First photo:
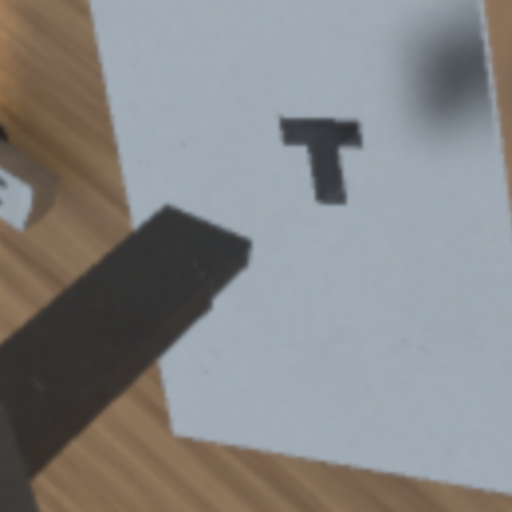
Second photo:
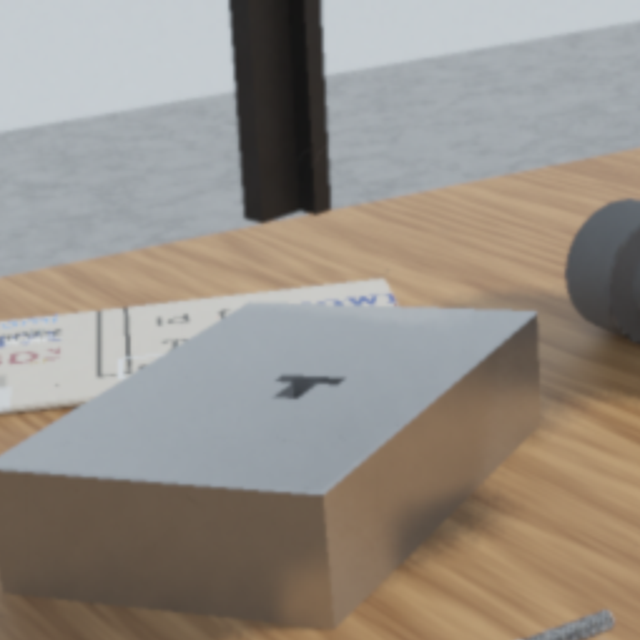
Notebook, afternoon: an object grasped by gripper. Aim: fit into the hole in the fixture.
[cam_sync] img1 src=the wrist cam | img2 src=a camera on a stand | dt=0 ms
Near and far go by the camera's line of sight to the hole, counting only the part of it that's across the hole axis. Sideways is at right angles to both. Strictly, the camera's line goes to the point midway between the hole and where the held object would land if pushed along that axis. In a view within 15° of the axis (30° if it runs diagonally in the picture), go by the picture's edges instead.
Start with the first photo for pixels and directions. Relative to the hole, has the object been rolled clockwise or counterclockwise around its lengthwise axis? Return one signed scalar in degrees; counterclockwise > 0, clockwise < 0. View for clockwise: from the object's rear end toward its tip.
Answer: -21.6
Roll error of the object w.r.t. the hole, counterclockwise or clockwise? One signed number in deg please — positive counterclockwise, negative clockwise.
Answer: -21.6
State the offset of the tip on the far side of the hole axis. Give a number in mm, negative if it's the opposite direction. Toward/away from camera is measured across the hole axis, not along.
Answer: 0.7
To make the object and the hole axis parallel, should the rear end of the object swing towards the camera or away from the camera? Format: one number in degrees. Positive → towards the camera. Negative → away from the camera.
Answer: -1.2
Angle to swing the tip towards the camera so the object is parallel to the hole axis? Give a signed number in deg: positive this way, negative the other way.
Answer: 1.2
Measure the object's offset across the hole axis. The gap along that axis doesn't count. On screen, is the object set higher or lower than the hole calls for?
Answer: lower
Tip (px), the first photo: (203, 261)
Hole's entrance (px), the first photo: (325, 161)
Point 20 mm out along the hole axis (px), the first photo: (235, 225)
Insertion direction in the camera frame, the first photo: [0.64, -0.36, 0.68]
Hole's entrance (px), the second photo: (299, 387)
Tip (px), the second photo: (280, 213)
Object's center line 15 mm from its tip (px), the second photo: (273, 110)
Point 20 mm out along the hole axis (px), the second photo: (288, 258)
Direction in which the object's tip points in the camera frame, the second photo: [0.06, 0.85, 0.52]
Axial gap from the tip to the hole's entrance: 27.0 mm
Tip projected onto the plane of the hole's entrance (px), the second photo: (296, 389)
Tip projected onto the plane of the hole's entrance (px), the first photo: (327, 172)
